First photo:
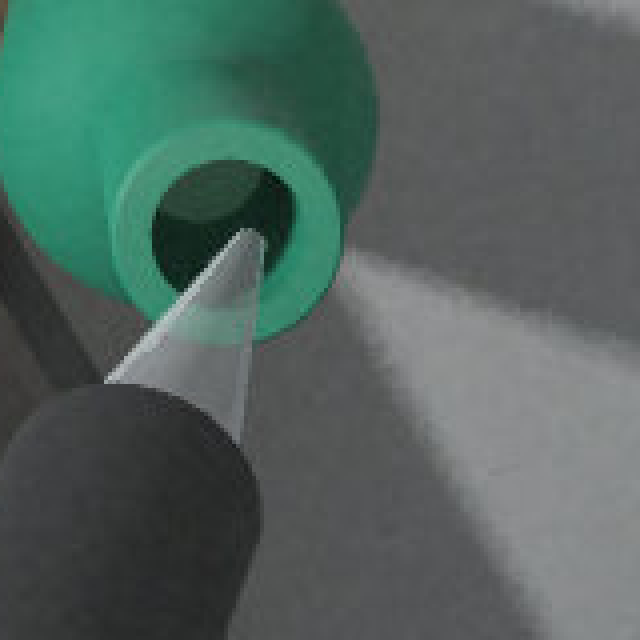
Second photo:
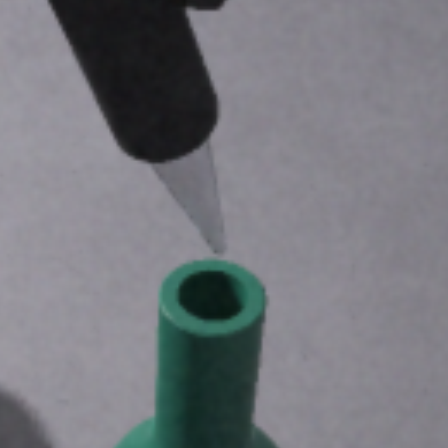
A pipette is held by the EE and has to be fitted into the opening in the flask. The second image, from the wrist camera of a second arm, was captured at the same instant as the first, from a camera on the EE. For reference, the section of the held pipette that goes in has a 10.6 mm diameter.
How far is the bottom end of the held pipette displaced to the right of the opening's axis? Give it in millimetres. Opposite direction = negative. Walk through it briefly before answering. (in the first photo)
Tip at (249, 243), opening at (228, 235)
Gap along the axis ≈ 8.5 mm
Pushed straight in, it lands at (239, 218)
Its miss has a component of 10.6 px to the right
Scale that way ≈ 14.1 px/mm
Offset = 10.6 / 14.1 = 0.8 mm
So: 0.8

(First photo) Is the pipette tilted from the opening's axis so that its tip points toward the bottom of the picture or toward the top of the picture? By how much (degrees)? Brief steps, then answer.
Tip at (249, 243)
30 mm back along its center line: (145, 469)
If it were straight, that would be at (297, 357)
The difference has a component of 123.1 px toward the bottom of the picture
At about 17.49 px/mm, that's 123.1 / 17.49 = 7.0 mm
Its rear end leans asin(7.0 / 30) = 13° that way, so its tip points toward the top of the picture
So: up, 13°

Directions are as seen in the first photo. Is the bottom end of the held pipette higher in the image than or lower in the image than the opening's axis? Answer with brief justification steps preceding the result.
Tip at (249, 243), opening at (228, 235)
Gap along the axis ≈ 8.5 mm
Pushed straight in, it lands at (239, 218)
Its miss has a component of 17.0 px toward the top of the picture
Scale that way ≈ 13.79 px/mm
Offset = 17.0 / 13.79 = 1.2 mm
So: higher
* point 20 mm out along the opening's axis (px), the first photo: (253, 300)
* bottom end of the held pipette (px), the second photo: (220, 250)
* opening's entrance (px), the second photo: (212, 295)
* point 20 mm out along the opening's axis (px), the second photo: (219, 198)
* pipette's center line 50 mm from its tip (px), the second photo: (130, 34)
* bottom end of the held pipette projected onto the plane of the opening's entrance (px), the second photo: (217, 289)

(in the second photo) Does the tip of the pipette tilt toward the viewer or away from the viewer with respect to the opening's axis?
away
